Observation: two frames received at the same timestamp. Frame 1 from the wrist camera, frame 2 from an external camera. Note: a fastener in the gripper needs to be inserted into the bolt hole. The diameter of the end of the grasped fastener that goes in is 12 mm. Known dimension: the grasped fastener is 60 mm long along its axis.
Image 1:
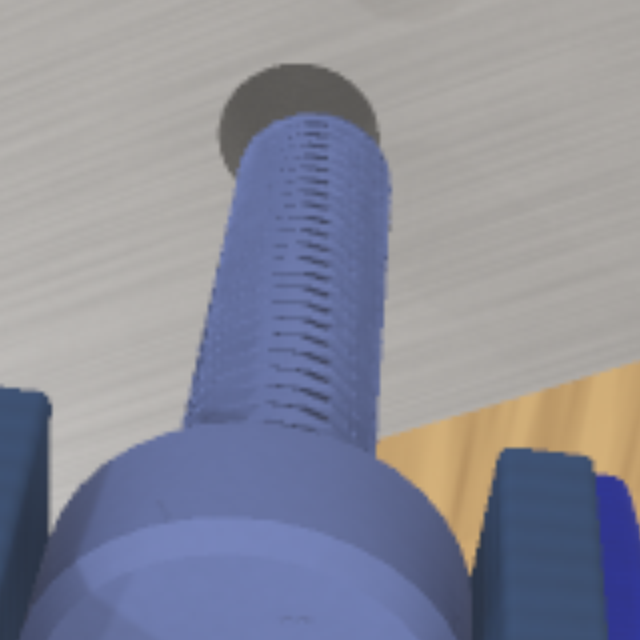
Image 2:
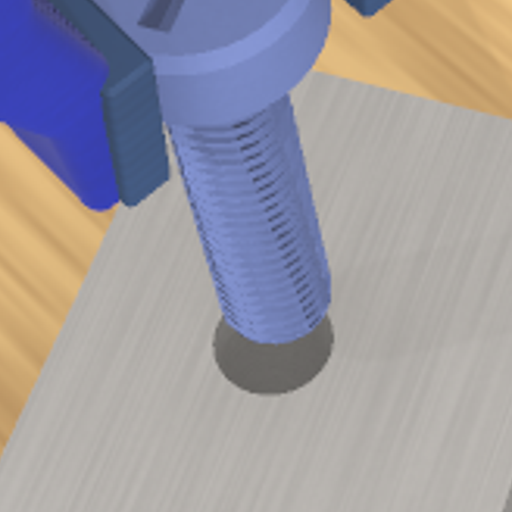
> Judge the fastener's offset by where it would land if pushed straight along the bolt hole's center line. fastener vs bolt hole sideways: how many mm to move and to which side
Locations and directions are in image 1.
1.7 mm, left

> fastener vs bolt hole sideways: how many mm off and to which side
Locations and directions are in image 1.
1.7 mm, right

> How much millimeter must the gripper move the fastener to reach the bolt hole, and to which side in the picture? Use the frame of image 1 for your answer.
1.7 mm to the left
